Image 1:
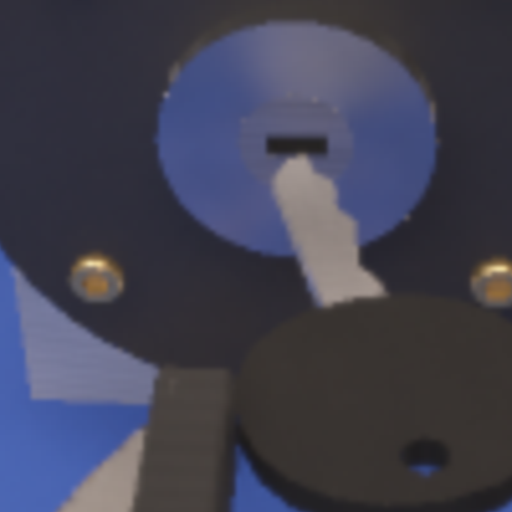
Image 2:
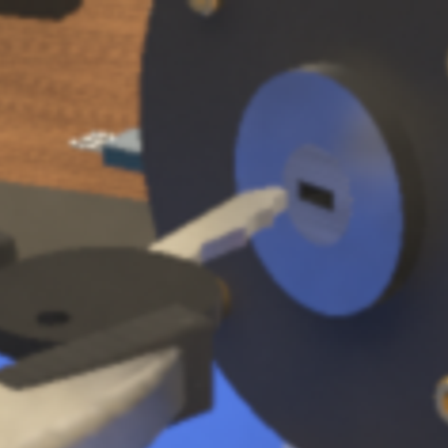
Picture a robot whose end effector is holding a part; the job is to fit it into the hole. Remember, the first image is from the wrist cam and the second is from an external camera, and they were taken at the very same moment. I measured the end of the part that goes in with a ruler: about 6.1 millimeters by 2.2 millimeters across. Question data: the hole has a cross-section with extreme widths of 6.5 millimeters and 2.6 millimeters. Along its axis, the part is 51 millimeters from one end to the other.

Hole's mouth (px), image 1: [296, 144]
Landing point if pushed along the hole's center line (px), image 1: [300, 133]
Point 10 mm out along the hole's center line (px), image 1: [291, 197]
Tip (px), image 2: [279, 197]
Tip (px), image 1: [297, 166]
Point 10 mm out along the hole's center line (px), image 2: [255, 216]
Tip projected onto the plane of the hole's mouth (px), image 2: [319, 184]

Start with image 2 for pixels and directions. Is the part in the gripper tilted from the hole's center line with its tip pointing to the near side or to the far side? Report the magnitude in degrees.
14° to the far side

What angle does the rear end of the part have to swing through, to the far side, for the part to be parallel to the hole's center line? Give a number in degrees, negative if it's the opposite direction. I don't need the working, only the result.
14
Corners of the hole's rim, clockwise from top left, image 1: [265, 134], [326, 134], [327, 155], [266, 154]

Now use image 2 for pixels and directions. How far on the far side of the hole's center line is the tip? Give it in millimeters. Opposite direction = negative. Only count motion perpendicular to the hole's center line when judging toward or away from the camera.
-1.1
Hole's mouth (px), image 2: [316, 195]
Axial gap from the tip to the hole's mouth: 6.5 mm
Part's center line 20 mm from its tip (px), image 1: [345, 282]
